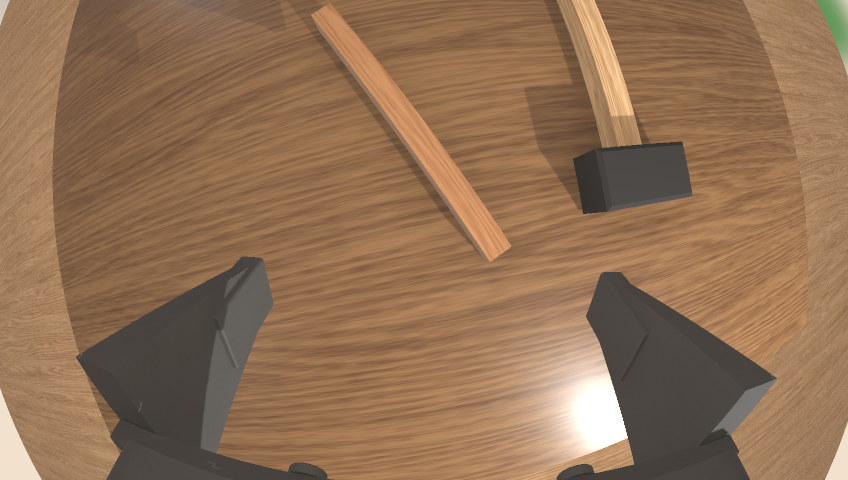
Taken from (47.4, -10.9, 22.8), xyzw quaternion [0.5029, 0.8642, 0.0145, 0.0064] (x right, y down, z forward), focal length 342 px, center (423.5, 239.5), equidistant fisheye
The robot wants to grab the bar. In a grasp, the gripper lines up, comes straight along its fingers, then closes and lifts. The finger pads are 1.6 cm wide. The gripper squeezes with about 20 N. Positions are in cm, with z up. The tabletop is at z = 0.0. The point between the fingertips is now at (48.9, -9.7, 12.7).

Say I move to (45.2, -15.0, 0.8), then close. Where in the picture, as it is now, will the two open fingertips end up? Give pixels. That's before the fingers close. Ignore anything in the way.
(308, 167) and (465, 172)

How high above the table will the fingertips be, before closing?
0.8 cm

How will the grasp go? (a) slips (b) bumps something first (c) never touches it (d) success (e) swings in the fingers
b

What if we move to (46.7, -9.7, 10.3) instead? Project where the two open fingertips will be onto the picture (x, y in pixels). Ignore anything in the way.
(320, 223) and (589, 236)

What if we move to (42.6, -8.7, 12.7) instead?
(391, 122) and (677, 155)

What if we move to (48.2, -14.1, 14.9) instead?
(142, 193) and (509, 200)

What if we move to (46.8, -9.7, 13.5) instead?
(288, 224) and (634, 240)
